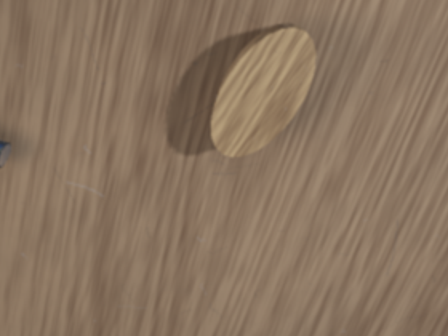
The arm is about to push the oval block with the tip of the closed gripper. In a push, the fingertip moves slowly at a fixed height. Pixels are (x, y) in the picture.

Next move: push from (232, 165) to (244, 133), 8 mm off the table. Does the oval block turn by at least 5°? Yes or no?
No
